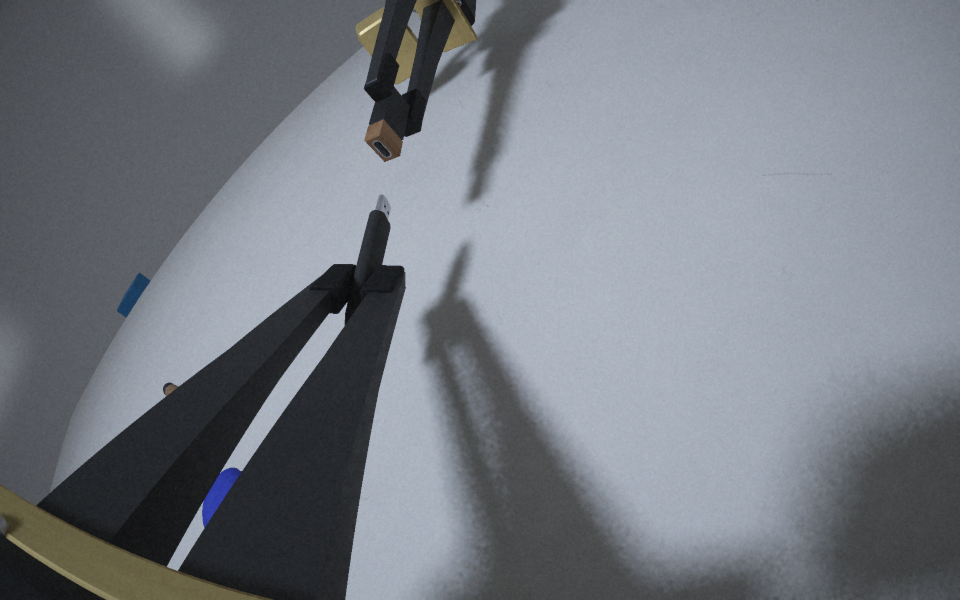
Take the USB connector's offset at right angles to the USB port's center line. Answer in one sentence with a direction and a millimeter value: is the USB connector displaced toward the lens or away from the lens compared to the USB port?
It is displaced 2.1 mm away from the lens.
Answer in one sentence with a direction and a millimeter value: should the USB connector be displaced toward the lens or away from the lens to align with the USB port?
It should be displaced 2.1 mm toward the lens.
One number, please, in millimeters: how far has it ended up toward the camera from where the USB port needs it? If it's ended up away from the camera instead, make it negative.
-2.1 mm
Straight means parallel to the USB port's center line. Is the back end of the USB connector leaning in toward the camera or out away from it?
away
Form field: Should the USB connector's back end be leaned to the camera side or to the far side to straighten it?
The back end should be leaned 4° to the camera side.
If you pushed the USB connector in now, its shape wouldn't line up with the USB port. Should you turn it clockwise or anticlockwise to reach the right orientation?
Turn it anticlockwise.
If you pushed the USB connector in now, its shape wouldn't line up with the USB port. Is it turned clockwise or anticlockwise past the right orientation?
It's turned clockwise past it.
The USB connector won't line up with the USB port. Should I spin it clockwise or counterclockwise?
Spin it 19° counterclockwise.
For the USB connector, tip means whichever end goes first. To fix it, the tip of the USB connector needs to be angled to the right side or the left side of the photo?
It needs to be angled to the left side.
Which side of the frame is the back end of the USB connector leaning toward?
Left
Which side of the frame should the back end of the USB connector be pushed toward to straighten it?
Right
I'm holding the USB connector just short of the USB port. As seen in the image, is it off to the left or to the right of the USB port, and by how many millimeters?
To the right, 4.6 mm
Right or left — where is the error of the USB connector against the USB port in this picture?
Right
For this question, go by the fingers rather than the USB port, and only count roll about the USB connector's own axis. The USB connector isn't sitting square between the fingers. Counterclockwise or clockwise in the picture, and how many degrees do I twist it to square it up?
Clockwise, 7°
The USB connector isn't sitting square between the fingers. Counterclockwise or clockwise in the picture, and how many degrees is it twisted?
Counterclockwise, 7°
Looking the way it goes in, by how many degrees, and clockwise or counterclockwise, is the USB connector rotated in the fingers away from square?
It's rotated 7° counterclockwise away from square.
